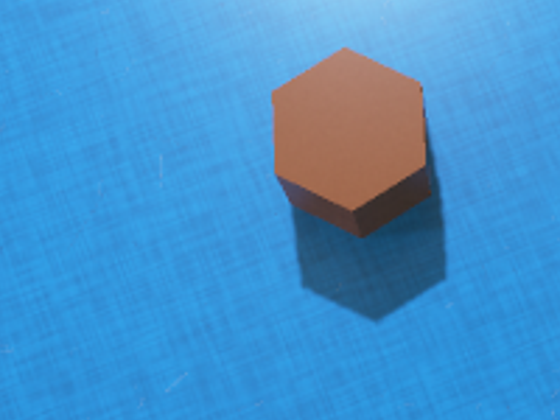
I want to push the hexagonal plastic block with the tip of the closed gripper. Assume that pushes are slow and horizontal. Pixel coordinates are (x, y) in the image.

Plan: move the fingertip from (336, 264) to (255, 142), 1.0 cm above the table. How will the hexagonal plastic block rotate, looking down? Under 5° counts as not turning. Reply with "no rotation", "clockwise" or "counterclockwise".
clockwise
